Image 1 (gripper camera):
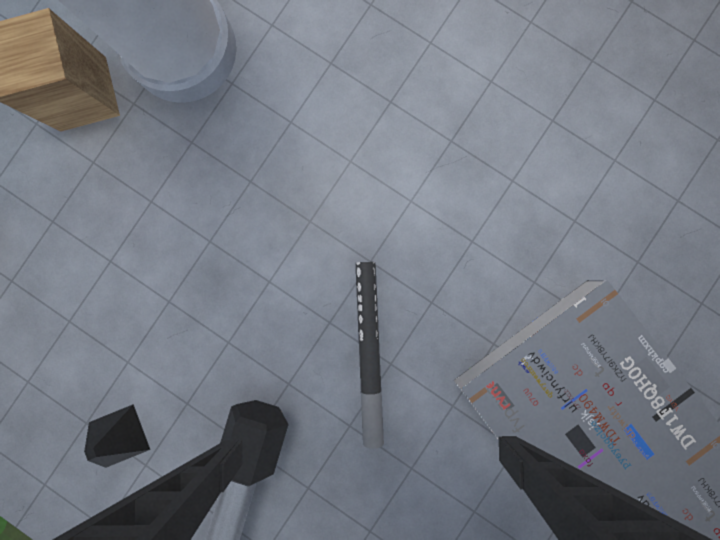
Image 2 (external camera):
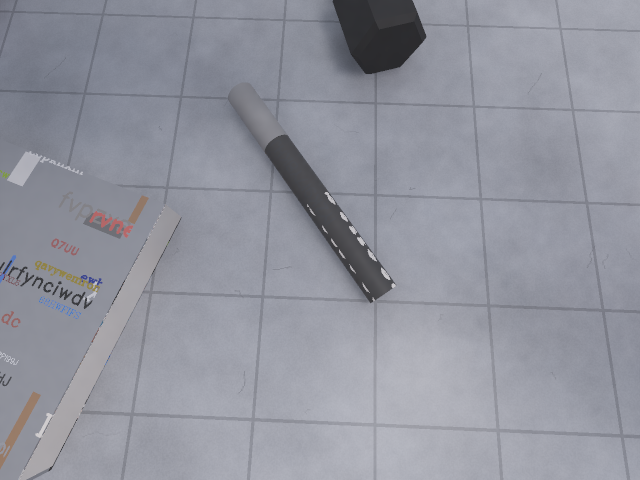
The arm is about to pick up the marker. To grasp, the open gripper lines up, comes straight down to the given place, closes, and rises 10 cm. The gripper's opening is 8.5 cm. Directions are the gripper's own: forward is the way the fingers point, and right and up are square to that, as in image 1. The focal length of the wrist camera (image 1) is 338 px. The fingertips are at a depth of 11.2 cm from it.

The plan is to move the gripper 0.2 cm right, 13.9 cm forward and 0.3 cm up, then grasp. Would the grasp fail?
Yes.
